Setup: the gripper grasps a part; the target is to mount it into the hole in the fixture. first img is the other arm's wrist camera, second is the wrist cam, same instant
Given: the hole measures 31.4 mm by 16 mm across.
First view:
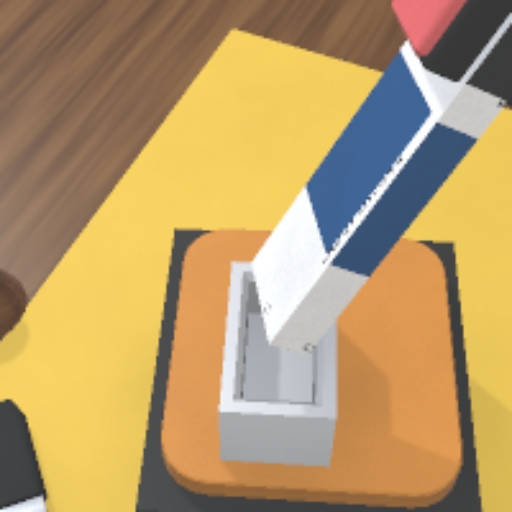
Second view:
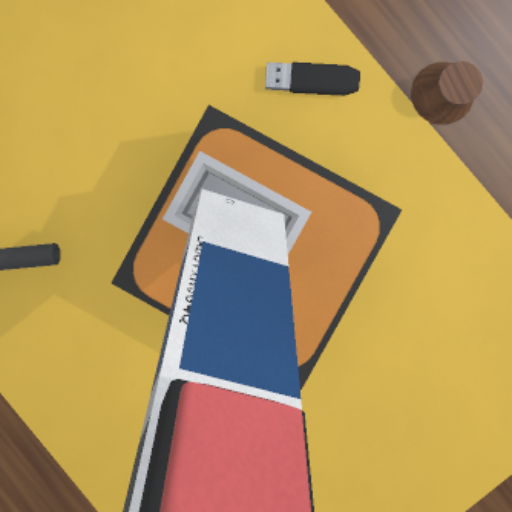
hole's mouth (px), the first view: (280, 335)
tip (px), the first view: (278, 307)
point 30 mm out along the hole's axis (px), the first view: (285, 250)
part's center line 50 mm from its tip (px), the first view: (407, 133)
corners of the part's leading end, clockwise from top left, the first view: (251, 263), (286, 274), (307, 355), (268, 344)
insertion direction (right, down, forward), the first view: [0.01, 0.68, 0.73]
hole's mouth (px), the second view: (236, 215)
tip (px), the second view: (238, 214)
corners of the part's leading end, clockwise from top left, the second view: (201, 188), (283, 213), (272, 238), (193, 214)
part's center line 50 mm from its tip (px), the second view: (228, 351)
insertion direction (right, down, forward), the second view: [0.03, -0.01, 1.00]
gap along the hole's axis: 9.8 mm
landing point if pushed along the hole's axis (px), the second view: (239, 213)
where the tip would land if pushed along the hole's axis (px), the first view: (276, 333)
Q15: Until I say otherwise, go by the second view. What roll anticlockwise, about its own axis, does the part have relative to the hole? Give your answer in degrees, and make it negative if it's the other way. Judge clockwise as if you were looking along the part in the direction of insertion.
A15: 9.1
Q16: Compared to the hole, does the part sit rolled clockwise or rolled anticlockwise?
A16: anticlockwise
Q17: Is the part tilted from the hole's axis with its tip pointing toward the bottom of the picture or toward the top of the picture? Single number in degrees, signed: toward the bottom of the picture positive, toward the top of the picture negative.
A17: -31.1
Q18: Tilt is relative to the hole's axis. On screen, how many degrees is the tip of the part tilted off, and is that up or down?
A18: 31.1°, up
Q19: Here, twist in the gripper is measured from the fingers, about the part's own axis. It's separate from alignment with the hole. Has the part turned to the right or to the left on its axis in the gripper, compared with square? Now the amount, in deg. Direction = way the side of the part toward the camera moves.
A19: 0.0 deg
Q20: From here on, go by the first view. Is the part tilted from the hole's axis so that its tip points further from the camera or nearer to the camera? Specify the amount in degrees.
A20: nearer, 15.5 deg
